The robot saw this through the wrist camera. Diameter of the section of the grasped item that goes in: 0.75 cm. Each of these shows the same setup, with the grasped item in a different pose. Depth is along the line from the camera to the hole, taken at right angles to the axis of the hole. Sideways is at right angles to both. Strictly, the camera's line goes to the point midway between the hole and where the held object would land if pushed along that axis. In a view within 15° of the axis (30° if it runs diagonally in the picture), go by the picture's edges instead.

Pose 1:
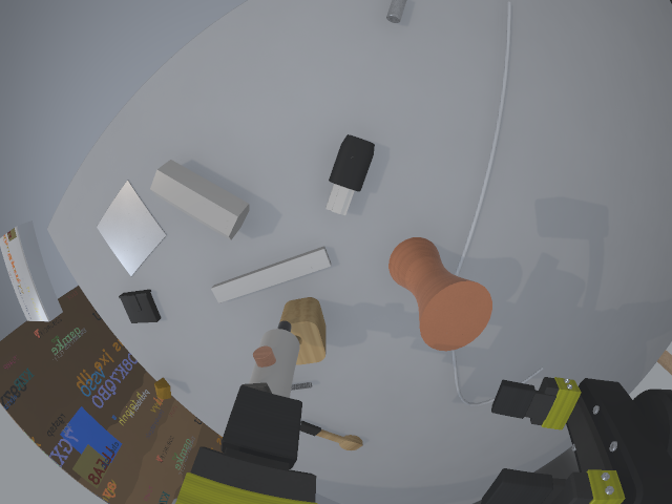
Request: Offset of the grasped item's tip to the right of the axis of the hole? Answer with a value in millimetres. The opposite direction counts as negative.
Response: -8

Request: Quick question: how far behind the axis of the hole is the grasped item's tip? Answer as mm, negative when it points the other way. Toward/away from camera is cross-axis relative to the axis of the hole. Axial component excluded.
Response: -10

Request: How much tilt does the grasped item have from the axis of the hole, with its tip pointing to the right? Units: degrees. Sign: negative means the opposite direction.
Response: 0

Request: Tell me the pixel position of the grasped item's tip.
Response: (285, 325)

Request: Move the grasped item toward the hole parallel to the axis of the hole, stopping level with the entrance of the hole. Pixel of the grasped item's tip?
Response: (285, 324)

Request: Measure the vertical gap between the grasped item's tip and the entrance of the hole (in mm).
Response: 1

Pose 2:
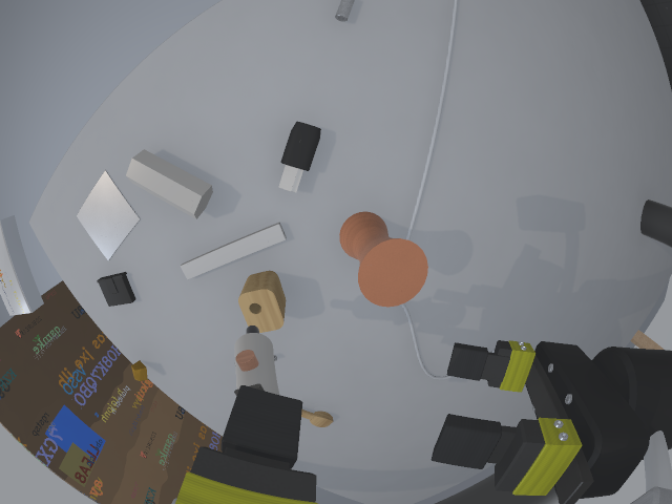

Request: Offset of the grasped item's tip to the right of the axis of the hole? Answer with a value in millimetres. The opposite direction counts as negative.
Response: 2

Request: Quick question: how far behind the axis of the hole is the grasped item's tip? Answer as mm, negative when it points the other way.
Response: 0

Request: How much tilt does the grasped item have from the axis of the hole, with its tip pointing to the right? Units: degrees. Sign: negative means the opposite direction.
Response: -9

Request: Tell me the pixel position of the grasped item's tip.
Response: (252, 330)

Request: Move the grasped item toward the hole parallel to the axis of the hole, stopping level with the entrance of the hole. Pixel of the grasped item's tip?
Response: (257, 310)

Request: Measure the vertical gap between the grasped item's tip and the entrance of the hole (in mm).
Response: 23

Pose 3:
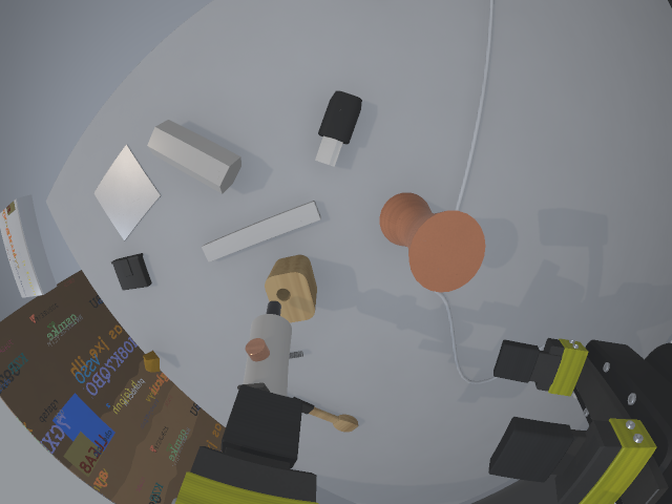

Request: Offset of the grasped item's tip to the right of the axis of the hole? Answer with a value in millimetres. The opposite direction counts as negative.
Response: -3

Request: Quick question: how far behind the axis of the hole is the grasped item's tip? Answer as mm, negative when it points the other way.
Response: 2

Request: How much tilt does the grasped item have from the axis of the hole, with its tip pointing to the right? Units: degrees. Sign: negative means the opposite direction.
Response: -8

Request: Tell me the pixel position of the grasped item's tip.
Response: (274, 305)

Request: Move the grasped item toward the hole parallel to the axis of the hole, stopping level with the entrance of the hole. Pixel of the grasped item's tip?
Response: (277, 296)

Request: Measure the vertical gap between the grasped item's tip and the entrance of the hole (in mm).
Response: 10

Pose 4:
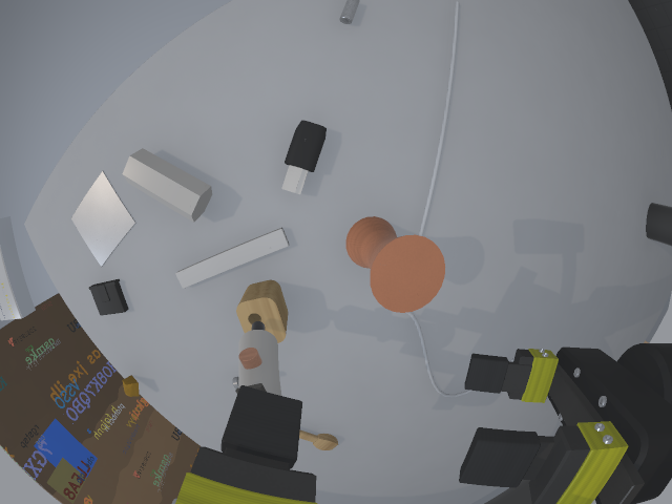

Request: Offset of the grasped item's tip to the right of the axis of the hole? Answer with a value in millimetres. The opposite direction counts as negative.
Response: 3

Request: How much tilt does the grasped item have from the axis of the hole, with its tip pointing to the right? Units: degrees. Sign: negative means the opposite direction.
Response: -9

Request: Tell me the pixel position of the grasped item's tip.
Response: (258, 326)

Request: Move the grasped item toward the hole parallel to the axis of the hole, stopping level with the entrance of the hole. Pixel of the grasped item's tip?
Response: (259, 321)

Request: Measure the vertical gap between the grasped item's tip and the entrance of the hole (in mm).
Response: 6

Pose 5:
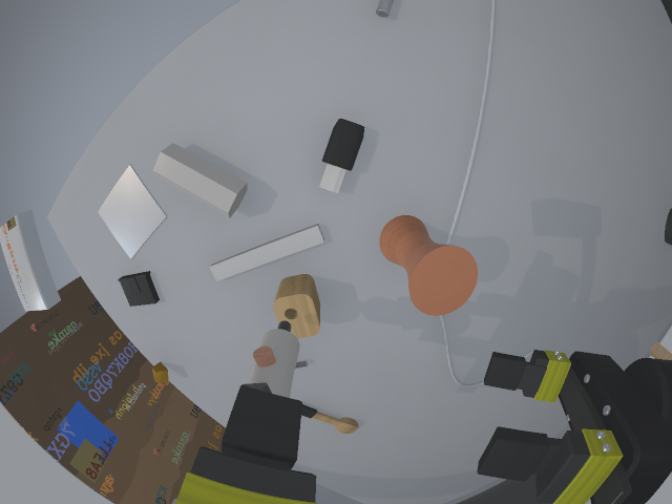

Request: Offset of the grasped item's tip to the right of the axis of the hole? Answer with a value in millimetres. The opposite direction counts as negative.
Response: -2

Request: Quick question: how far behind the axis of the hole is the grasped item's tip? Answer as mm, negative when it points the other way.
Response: 0

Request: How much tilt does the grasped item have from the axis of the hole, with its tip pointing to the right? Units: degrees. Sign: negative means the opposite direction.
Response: 2

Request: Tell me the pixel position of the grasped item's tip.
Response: (285, 325)

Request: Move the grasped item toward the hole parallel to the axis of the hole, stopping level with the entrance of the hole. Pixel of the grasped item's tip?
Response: (287, 313)

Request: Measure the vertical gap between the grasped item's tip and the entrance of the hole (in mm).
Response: 14

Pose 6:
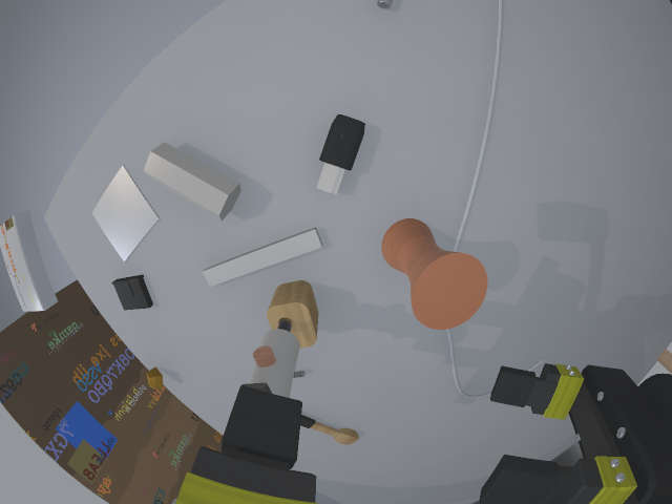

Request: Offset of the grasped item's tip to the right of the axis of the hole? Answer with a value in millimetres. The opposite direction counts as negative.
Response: 0

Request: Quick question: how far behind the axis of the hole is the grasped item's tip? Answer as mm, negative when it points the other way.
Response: 0

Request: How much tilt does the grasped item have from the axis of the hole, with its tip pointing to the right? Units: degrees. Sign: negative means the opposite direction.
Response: 0

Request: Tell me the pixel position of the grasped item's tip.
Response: (285, 325)

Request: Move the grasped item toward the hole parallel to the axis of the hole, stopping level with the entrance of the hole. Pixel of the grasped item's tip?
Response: (285, 323)

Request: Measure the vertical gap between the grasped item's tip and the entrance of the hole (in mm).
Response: 2

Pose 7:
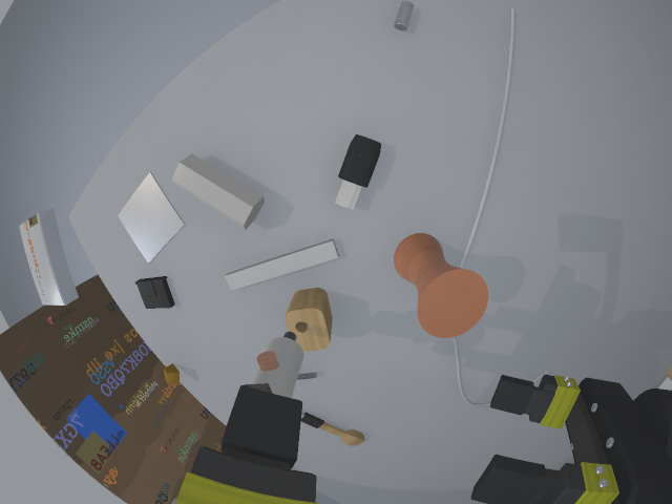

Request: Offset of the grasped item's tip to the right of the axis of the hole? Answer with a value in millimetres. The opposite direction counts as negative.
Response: -5

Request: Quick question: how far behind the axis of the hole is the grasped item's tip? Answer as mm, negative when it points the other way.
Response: 0

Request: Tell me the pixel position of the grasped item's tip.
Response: (290, 336)

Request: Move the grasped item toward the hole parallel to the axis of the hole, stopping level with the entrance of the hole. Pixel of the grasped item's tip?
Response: (294, 324)

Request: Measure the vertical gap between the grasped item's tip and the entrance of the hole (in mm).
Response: 13

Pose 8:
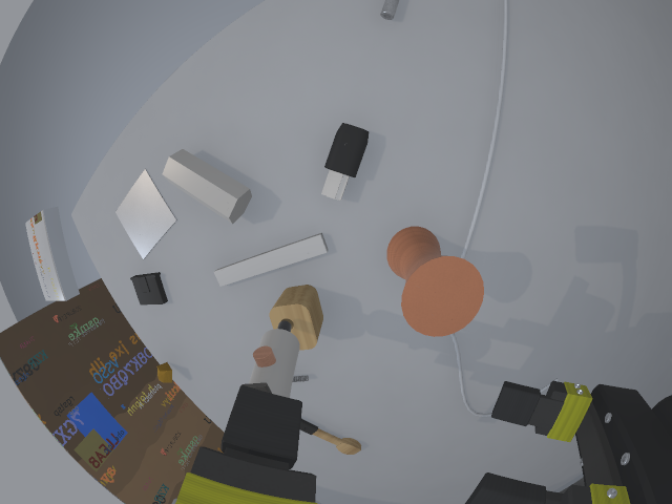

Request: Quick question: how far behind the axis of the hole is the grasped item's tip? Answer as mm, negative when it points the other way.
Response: -3

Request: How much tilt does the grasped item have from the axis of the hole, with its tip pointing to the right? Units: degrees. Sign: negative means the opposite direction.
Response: -7

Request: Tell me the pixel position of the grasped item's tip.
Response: (285, 325)

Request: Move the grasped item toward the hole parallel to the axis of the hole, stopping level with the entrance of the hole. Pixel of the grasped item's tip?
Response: (287, 321)

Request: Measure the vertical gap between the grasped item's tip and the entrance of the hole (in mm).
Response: 6
